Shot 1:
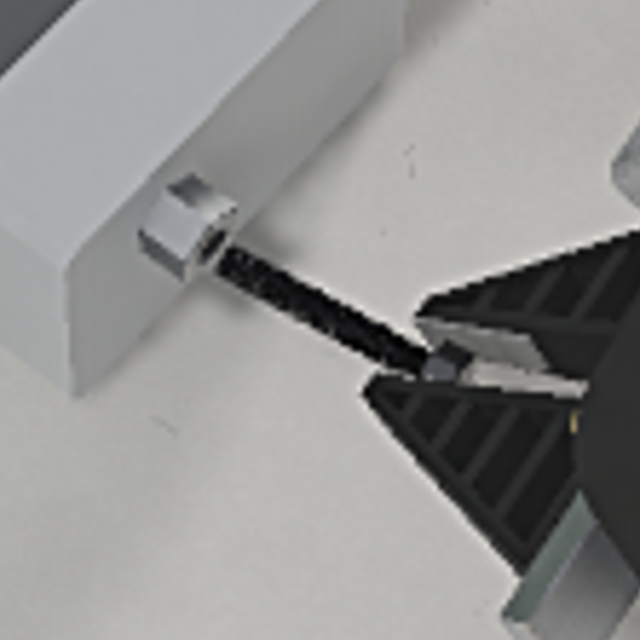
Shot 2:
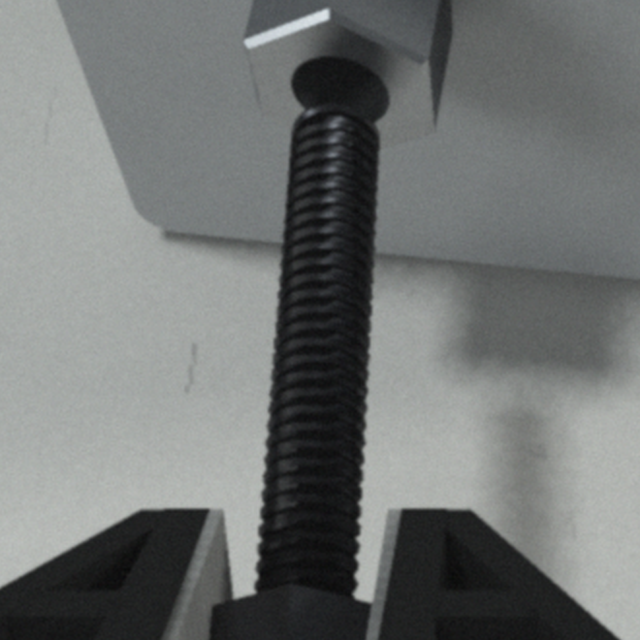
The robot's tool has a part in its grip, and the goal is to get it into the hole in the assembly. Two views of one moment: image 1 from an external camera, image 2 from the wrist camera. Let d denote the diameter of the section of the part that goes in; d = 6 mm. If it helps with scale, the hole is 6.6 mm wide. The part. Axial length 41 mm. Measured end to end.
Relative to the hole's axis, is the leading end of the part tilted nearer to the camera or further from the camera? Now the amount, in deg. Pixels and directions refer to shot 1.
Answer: nearer, 1°
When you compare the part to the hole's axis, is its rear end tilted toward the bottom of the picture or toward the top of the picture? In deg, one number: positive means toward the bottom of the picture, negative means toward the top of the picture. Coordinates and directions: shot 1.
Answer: -7
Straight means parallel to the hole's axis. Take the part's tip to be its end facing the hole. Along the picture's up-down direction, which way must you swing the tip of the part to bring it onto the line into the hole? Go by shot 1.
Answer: Upward
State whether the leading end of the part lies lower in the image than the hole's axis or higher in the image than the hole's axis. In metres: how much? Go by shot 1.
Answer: lower, 0.0006 m
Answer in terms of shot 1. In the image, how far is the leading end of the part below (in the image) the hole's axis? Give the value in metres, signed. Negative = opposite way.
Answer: 0.0006
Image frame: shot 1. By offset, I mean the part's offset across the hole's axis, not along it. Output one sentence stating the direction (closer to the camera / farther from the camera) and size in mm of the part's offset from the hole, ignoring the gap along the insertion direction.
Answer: The part is 1.2 mm farther from the camera.
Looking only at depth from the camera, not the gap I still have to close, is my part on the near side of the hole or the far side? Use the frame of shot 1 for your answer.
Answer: It's on the far side.
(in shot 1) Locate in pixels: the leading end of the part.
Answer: (224, 259)
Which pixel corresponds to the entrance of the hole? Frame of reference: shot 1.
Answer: (212, 246)
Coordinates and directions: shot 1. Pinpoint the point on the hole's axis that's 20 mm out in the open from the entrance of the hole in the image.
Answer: (318, 322)
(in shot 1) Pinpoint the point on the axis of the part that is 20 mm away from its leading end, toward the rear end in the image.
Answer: (339, 321)
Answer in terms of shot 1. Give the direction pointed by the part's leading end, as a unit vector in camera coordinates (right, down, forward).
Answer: [-0.86, -0.45, 0.24]
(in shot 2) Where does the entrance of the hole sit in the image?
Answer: (340, 92)
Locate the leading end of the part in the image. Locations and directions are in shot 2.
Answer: (336, 132)
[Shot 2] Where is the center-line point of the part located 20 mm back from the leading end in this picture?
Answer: (319, 389)
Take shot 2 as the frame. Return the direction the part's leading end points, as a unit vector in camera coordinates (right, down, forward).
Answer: [0.00, -0.91, 0.41]
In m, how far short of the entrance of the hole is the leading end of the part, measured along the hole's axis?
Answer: 0.0022 m
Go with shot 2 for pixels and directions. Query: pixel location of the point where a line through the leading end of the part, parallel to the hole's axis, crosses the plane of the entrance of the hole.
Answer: (341, 106)
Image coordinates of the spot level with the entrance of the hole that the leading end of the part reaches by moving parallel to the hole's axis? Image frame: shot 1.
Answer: (212, 250)
